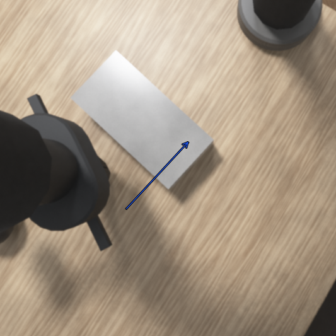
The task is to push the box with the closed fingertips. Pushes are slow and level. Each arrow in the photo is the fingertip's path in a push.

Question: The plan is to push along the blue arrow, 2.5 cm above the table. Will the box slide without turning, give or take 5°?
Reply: No.
